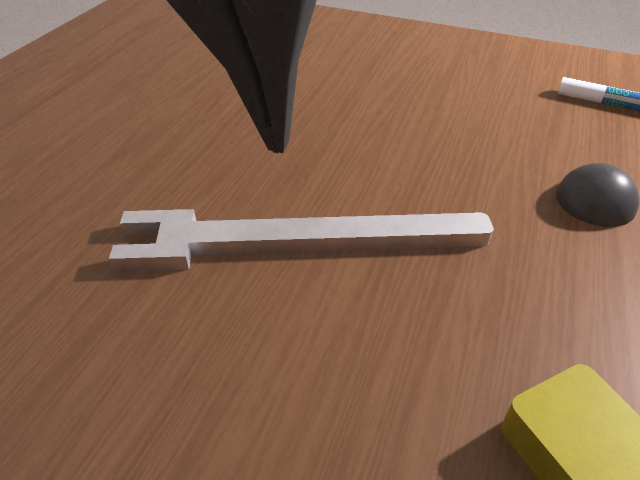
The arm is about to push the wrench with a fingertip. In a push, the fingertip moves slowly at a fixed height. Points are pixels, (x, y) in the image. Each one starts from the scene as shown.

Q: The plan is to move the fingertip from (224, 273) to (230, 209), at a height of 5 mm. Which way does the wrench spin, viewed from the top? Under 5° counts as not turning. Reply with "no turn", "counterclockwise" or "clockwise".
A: clockwise

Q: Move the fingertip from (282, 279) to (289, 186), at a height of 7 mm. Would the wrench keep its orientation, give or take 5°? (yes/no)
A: no

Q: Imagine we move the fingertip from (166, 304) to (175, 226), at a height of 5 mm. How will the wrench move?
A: It slides, and turns clockwise by about 15° (seen from above).

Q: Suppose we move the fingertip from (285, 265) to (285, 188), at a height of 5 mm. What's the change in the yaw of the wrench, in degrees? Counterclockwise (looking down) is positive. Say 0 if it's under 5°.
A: -24

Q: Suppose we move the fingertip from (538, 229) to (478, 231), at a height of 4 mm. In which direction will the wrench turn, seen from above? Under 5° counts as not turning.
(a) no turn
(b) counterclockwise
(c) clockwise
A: a

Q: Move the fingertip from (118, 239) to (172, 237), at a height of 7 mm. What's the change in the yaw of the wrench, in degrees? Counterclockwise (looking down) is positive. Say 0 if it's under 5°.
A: 0
